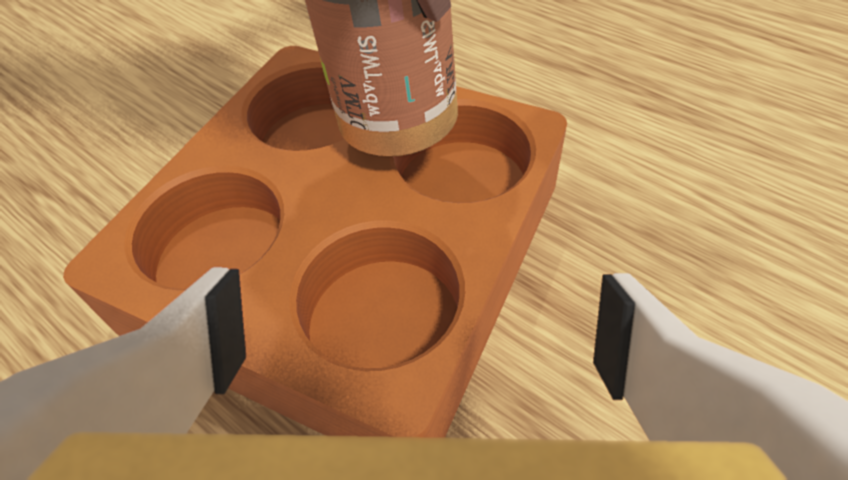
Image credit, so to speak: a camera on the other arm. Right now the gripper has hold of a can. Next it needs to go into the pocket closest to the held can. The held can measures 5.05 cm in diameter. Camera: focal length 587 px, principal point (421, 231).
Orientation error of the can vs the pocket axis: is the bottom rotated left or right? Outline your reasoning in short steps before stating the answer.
Bottom at (398, 118)
50 mm back along its center line: (380, 8)
If it were straight, that would be at (386, 11)
The difference has a component of 6.4 px left
At about 2.8 px/mm, that's 6.4 / 2.8 = 2.3 mm
Its upper end leans asin(2.3 / 50) = 3° that way, so its bottom points right
Answer: Right
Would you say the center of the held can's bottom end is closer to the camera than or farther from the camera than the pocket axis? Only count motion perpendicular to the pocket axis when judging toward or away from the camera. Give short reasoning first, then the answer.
Bottom at (398, 118), pocket at (461, 147)
Gap along the axis ≈ 12.5 mm
Pushed straight in, it lands at (400, 140)
Its miss has a component of 10.7 px farther from the camera
Scale that way ≈ 1.61 px/mm
Offset = 10.7 / 1.61 = 6.6 mm
Answer: Farther
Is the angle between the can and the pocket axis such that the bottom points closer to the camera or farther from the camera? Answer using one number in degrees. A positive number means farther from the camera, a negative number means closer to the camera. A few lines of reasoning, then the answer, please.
Bottom at (398, 118)
50 mm back along its center line: (380, 8)
If it were straight, that would be at (386, 11)
The difference has a component of 3.7 px farther from the camera
At about 1.57 px/mm, that's 3.7 / 1.57 = 2.4 mm
Its upper end leans asin(2.4 / 50) = 3° that way, so its bottom points closer to the camera
Answer: -3
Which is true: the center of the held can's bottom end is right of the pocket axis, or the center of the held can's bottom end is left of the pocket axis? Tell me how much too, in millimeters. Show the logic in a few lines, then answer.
Bottom at (398, 118), pocket at (461, 147)
Gap along the axis ≈ 12.5 mm
Pushed straight in, it lands at (400, 140)
Its miss has a component of 60.4 px left
Scale that way ≈ 2.3 px/mm
Offset = 60.4 / 2.3 = 26.3 mm
Answer: Left, 26.3 mm
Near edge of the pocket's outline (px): (467, 199)
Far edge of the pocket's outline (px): (457, 102)
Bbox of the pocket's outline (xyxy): [393, 101, 531, 199]
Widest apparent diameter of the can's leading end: 109 px
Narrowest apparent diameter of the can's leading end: 69 px
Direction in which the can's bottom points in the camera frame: [0.10, 0.64, 0.76]
